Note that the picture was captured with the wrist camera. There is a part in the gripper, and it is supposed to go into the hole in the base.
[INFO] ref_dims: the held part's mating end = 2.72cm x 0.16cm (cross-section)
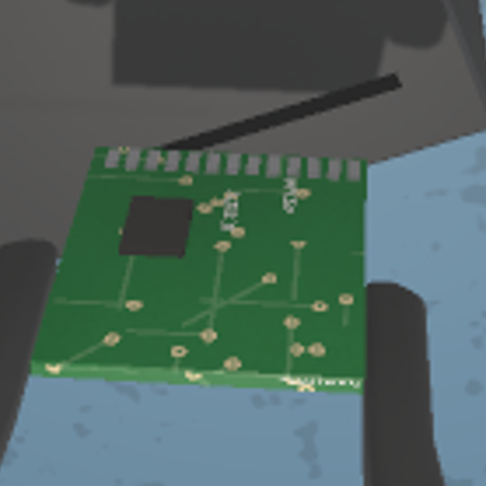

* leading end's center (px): [231, 158]
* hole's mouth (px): [276, 118]
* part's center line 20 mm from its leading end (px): [211, 281]
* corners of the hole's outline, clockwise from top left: [153, 147], [396, 72], [402, 87], [161, 162]
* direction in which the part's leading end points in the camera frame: [0.05, -0.44, 0.90]
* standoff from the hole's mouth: 8.4 mm
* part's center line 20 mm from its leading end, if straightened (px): [214, 287]
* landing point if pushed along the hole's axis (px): [237, 112]
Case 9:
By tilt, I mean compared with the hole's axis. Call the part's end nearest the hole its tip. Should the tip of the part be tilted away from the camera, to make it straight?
No
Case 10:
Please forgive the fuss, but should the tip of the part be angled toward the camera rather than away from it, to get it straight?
Yes
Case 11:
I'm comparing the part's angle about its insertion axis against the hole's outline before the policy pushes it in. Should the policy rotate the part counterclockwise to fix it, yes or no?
Yes.
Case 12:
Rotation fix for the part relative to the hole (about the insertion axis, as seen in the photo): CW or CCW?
CCW
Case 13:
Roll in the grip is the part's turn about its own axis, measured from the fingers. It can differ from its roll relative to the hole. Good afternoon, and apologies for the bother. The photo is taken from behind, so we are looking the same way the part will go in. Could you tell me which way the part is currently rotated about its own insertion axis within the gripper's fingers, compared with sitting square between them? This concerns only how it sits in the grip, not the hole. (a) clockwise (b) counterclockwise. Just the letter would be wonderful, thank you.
b
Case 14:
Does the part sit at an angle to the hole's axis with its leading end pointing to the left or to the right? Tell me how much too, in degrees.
1° right
